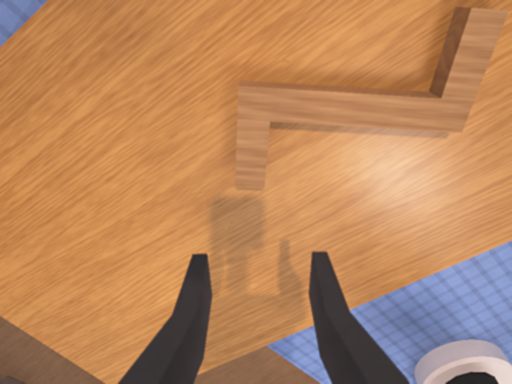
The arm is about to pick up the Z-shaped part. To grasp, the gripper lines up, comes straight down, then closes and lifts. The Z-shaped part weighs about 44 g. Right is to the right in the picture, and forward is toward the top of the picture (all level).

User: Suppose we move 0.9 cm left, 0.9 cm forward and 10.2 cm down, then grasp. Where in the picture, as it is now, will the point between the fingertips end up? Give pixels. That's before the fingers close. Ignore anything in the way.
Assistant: [243, 153]

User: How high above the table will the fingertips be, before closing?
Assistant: 0.9 cm

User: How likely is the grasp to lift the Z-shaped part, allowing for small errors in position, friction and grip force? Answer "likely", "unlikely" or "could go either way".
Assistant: likely

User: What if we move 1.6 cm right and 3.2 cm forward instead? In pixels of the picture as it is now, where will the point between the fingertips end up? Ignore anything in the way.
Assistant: [304, 209]

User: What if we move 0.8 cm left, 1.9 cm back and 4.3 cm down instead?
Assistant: [243, 244]

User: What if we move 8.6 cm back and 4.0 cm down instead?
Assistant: [258, 329]

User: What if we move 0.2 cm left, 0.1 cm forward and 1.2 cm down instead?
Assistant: [255, 253]

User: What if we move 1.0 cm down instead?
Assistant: [259, 258]

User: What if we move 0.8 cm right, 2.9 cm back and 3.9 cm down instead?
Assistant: [273, 264]

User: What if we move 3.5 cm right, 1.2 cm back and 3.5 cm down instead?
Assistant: [327, 243]

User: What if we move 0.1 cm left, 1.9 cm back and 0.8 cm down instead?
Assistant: [257, 292]
